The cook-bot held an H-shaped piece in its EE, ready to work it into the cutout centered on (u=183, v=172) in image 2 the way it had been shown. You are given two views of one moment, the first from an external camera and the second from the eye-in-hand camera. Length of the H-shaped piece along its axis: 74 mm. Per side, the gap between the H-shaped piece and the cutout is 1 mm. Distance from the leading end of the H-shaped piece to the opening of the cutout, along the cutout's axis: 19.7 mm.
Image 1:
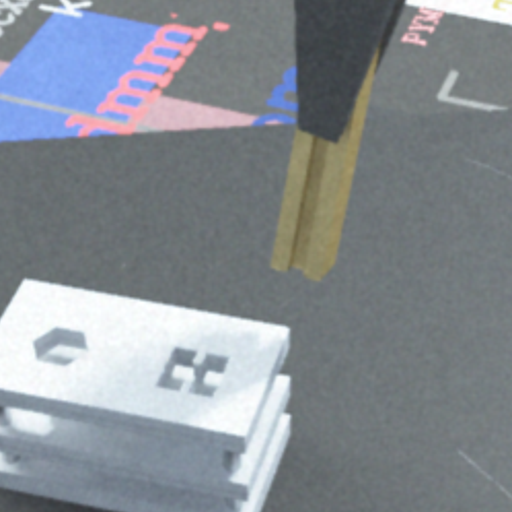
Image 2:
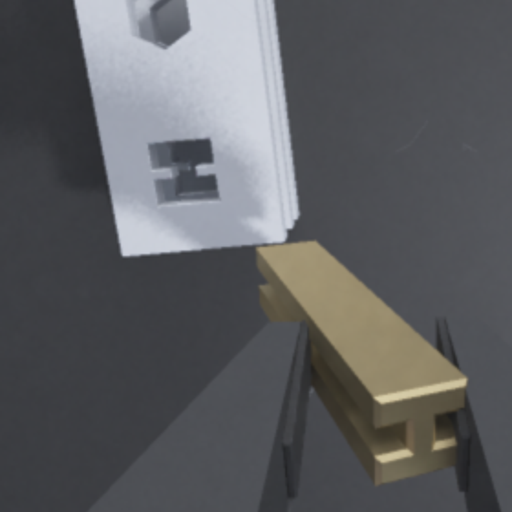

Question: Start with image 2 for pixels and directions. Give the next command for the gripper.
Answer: Tilt the H-shaped piece's back end 20 degrees left and 4 degrees up in the image, pivoting on its leading end. Roll it 4 degrees counterclockwise, as seen from its back end. Shift the H-shaped piece 27.0 mm left and 20.6 mm up in the image. Then guide it straight in.
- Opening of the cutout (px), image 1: (193, 371)
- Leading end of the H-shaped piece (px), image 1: (302, 267)
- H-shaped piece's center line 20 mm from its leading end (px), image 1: (316, 194)
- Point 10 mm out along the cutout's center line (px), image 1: (191, 343)
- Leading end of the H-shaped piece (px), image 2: (286, 271)
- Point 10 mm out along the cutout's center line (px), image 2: (172, 177)
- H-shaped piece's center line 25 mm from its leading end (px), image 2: (318, 309)
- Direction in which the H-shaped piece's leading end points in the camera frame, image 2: [-0.37, -0.30, 0.88]
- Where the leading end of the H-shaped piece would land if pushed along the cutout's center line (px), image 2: (295, 252)
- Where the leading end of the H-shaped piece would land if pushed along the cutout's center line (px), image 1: (302, 324)
